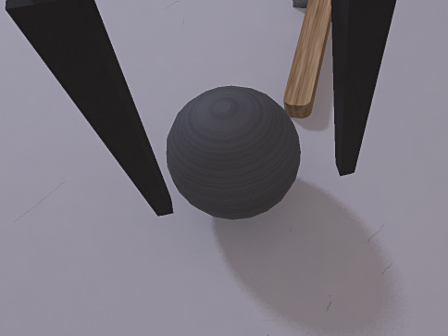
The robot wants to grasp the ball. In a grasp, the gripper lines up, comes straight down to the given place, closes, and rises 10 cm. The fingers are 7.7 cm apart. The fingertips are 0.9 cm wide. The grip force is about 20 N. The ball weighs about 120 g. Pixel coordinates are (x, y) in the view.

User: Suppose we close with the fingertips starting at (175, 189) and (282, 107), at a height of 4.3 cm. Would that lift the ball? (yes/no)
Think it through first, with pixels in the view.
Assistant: Way in: clear.
The fingers overlap it by 3.0 cm from their tips.
Width at the pads: 7.0 cm
Once gripped, the pads press on it about 10° from head-on.
Weight: about 120 g
Center of mass: (234, 153), 0.1 cm horizontally from the middle of where it's gripped
The pads can hold that.
Answer: yes
